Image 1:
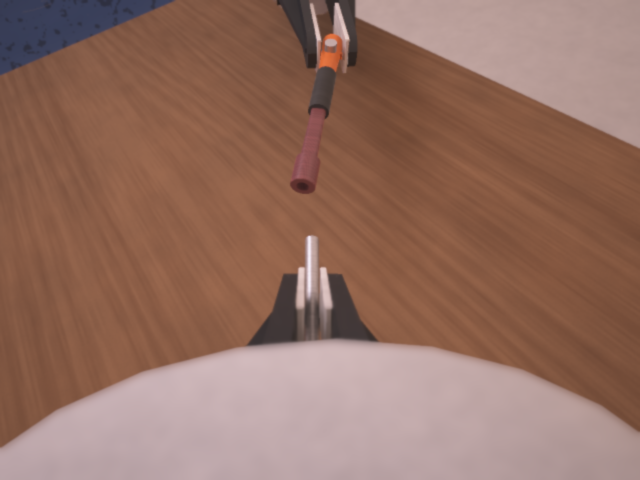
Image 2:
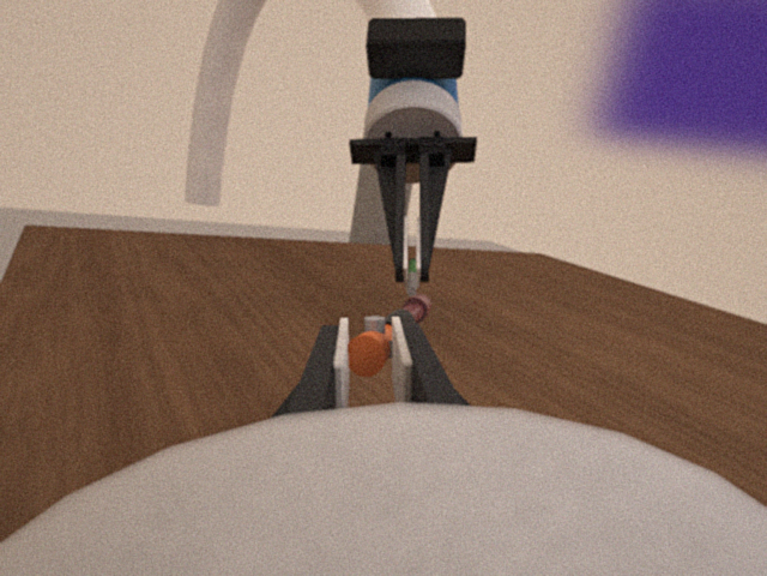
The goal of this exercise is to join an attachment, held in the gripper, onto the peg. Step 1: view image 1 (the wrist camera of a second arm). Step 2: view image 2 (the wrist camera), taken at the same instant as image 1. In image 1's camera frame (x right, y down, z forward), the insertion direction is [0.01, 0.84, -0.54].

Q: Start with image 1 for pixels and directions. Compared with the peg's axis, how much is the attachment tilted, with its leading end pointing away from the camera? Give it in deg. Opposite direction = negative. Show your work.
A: Leading end at [302, 186]
50 mm back along its center line: [319, 107]
If it were straight, that would be at [303, 110]
The difference has a component of 4.6 px closer to the camera
At about 1.59 px/mm, that's 4.6 / 1.59 = 2.9 mm
Its back end leans asin(2.9 / 50) = 3° that way, so its leading end points farther from the camera
Answer: 3

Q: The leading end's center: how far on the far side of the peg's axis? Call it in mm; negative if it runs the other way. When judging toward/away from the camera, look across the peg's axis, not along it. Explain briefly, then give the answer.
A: Leading end at [302, 186], peg at [311, 239]
Gap along the axis ≈ 29.1 mm
Pushed straight on, it lands at [302, 242]
Its miss has a component of 2.7 px farther from the camera
Scale that way ≈ 1.33 px/mm
Offset = 2.7 / 1.33 = 2.0 mm
Answer: 2.0

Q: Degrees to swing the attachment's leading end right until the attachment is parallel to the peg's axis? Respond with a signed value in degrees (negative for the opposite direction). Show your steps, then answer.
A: Leading end at [302, 186]
50 mm back along its center line: [319, 107]
If it were straight, that would be at [303, 110]
The difference has a component of 15.8 px right
At about 1.97 px/mm, that's 15.8 / 1.97 = 8.0 mm
Its back end leans asin(8.0 / 50) = 9° that way, so its leading end points left
Answer: 9

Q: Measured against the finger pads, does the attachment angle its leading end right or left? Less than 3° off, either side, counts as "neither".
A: Left
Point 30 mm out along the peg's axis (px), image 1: [311, 182]
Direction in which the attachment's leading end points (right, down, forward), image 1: [-0.15, 0.86, -0.49]
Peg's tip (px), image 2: [411, 291]
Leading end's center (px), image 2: [419, 306]
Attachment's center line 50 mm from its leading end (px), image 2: [399, 324]
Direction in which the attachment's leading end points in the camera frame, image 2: [0.22, -0.10, 0.97]
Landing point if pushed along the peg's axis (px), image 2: [419, 295]

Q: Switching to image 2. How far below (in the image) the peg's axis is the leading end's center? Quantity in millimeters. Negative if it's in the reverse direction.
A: 2.0

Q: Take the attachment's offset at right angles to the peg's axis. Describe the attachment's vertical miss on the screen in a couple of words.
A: Too far down

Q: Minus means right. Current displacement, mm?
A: -4.0 mm

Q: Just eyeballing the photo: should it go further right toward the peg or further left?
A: It should go further left.
